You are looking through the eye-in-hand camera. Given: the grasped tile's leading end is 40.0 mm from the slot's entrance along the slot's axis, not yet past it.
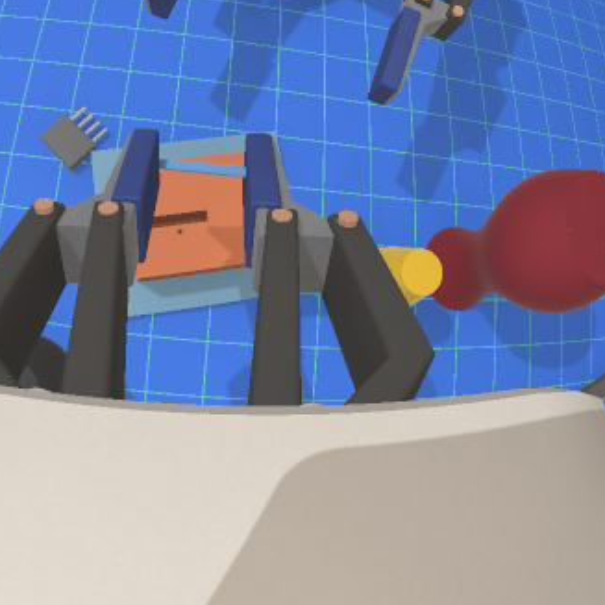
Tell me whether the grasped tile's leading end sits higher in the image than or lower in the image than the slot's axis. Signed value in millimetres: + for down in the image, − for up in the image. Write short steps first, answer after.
Leading end at (181, 167), slot at (178, 219)
Gap along the axis ≈ 40.0 mm
Pushed straight in, it lands at (175, 195)
Its miss has a component of 23.4 px up in the image
Scale that way ≈ 2.34 px/mm
Offset = 23.4 / 2.34 = 10.0 mm
So: -10.0
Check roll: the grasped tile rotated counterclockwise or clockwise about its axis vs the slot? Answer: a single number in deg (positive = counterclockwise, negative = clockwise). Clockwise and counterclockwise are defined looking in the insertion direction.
-12
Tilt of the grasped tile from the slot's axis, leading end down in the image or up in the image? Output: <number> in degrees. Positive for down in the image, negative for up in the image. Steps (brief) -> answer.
Leading end at (181, 167)
30 mm back along its center line: (199, 168)
If it were straight, that would be at (187, 138)
The difference has a component of 27.9 px down in the image
At about 3.24 px/mm, that's 27.9 / 3.24 = 8.6 mm
Its tail end leans asin(8.6 / 30) = 17° that way, so its leading end points up in the image
So: -17
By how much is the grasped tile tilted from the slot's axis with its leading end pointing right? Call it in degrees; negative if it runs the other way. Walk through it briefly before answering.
Leading end at (181, 167)
30 mm back along its center line: (199, 168)
If it were straight, that would be at (187, 138)
The difference has a component of 12.4 px right
At about 3.41 px/mm, that's 12.4 / 3.41 = 3.6 mm
Its tail end leans asin(3.6 / 30) = 7° that way, so its leading end points left
So: -7
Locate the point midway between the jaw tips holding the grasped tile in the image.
(201, 160)
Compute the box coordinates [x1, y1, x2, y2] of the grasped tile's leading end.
[148, 160, 213, 174]
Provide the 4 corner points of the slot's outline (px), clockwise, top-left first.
(147, 217), (206, 209), (208, 221), (149, 228)
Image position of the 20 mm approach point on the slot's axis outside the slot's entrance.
(181, 208)
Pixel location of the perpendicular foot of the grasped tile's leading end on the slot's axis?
(184, 195)
